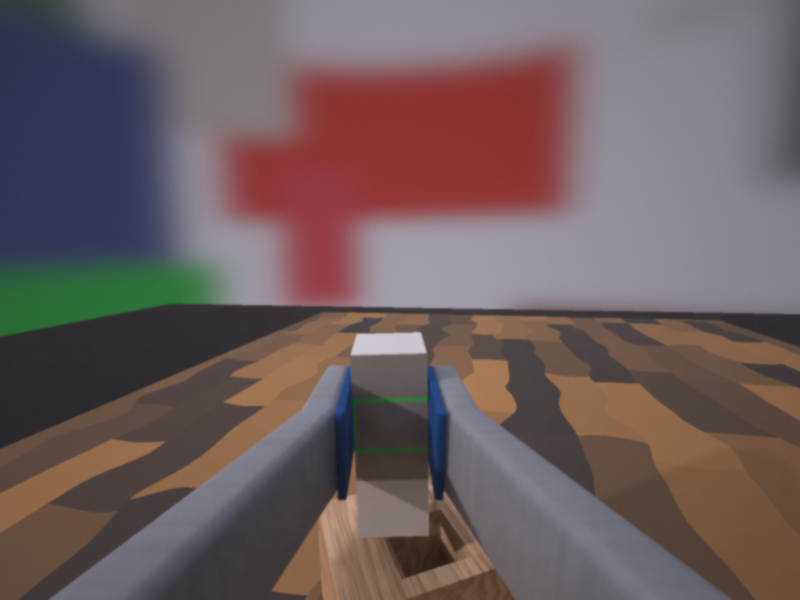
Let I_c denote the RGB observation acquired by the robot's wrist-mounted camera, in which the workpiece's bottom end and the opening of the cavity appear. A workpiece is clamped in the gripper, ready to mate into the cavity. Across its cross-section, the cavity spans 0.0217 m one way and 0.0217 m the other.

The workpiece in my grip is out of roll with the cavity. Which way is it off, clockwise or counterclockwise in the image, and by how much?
Clockwise, by 19°.
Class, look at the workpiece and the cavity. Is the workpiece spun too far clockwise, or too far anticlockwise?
clockwise
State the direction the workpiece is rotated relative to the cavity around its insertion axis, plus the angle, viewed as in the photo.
clockwise, 19°
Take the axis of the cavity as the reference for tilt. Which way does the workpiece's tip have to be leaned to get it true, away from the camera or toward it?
Toward
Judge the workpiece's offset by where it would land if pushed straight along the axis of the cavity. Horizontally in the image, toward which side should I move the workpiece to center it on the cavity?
The right.
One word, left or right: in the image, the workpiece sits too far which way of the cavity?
left
